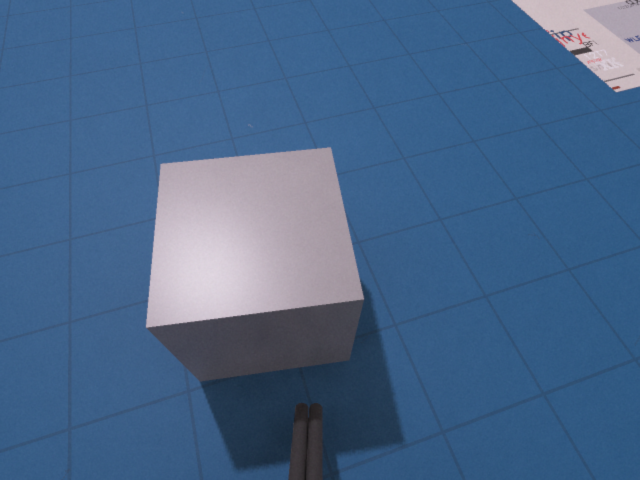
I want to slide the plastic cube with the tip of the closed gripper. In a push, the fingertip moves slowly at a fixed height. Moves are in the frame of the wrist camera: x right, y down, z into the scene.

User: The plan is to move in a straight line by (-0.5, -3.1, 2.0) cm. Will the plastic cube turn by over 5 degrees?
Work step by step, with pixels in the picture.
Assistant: The push goes from (308, 419) to (296, 320).
In the picture, it goes mostly up.
The center of mass is at (262, 269). Projected to the push's height, it's at (268, 296).
The push's line passes right of the center of mass.
Pushing up, right of the center of mass, turns it counterclockwise.
Answer: Yes.
